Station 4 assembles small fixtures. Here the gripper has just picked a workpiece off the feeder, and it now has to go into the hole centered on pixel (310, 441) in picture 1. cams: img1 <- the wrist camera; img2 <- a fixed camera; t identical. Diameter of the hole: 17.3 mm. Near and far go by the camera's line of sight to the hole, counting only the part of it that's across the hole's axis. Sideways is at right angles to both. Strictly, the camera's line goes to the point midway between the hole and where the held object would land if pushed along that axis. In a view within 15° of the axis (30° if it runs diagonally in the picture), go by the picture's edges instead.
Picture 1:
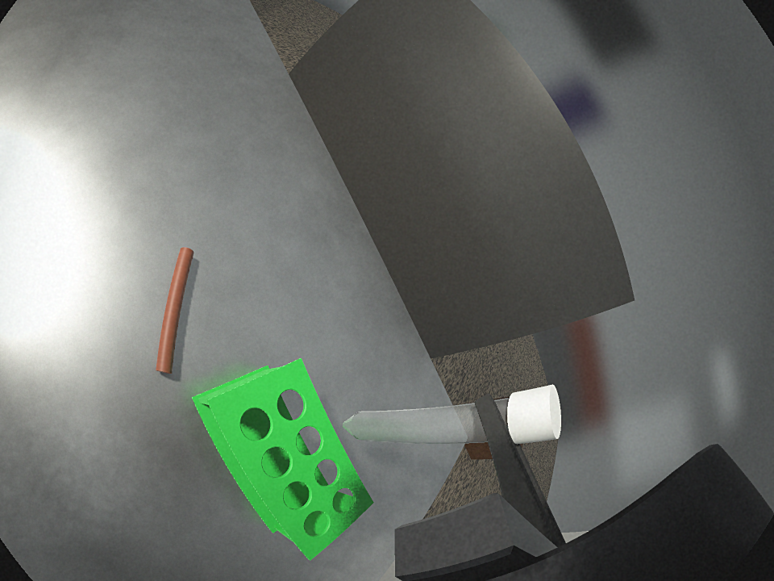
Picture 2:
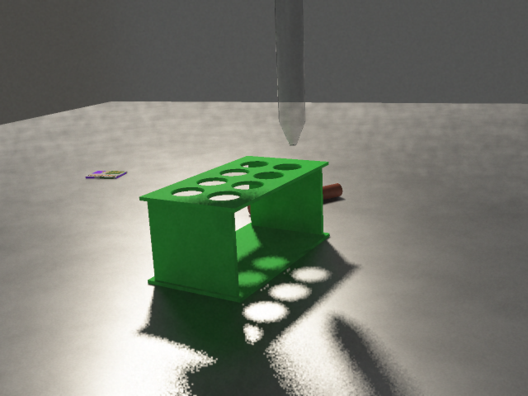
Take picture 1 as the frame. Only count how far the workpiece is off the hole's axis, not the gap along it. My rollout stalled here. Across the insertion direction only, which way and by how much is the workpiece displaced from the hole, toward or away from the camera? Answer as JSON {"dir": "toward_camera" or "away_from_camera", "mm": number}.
{"dir": "away_from_camera", "mm": 9.4}
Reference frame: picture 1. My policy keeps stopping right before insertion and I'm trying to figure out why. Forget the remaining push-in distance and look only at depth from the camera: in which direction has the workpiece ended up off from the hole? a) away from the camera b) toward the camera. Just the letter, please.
a
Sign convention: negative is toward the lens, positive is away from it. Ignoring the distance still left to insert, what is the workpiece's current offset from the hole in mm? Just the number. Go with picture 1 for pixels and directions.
9.4
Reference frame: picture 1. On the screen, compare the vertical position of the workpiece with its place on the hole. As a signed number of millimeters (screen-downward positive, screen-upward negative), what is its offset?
-11.9 mm
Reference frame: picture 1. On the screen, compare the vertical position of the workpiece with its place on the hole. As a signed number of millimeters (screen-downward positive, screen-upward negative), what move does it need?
+11.9 mm
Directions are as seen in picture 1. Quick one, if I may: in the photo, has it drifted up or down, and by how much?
Up, 11.9 mm
